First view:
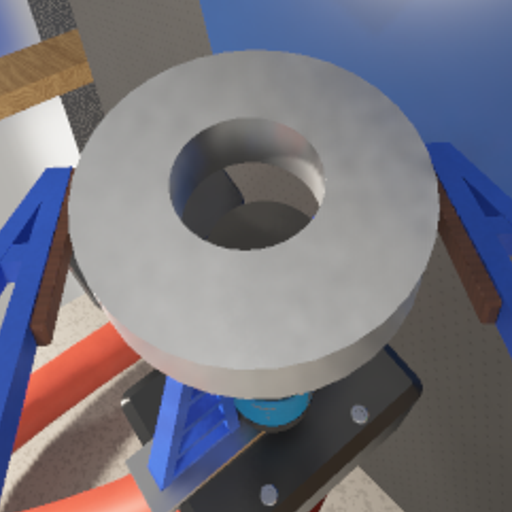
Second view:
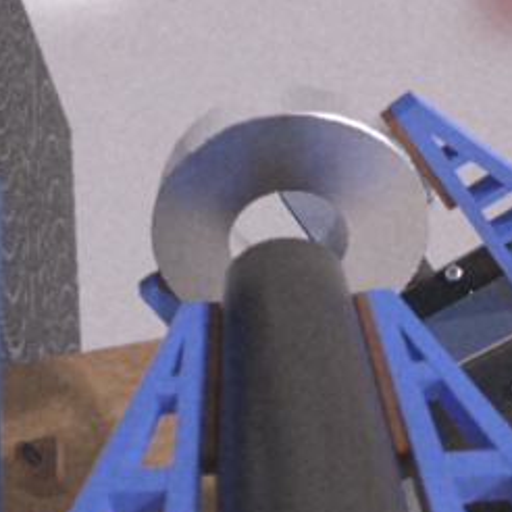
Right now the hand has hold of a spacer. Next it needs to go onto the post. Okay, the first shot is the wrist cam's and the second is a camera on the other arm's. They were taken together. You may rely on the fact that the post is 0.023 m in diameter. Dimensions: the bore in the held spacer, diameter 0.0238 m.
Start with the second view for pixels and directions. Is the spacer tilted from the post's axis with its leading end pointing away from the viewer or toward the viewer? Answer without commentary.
Away
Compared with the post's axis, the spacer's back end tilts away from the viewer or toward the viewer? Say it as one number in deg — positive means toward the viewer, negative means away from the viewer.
2
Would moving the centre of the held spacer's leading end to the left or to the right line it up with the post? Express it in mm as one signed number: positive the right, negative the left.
-1.9
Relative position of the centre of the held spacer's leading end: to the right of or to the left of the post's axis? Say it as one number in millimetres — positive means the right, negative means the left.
1.9
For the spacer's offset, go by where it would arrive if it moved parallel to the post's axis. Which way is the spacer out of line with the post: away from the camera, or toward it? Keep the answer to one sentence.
It is out of line toward the camera.
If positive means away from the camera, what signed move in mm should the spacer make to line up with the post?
+1.4 mm
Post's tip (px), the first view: (265, 255)
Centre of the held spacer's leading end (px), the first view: (251, 221)
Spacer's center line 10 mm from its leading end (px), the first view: (247, 189)
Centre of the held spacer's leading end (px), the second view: (288, 242)
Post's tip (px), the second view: (284, 289)
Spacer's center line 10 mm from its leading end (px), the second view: (285, 215)
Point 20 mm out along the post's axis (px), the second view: (278, 231)
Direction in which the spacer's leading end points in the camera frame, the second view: [-0.02, 0.57, -0.82]
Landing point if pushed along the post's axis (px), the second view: (294, 282)
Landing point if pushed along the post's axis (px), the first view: (253, 255)
